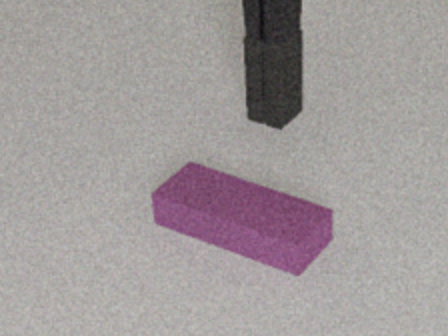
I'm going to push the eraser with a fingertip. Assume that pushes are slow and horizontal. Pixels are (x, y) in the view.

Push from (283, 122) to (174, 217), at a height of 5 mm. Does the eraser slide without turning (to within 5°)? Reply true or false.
false
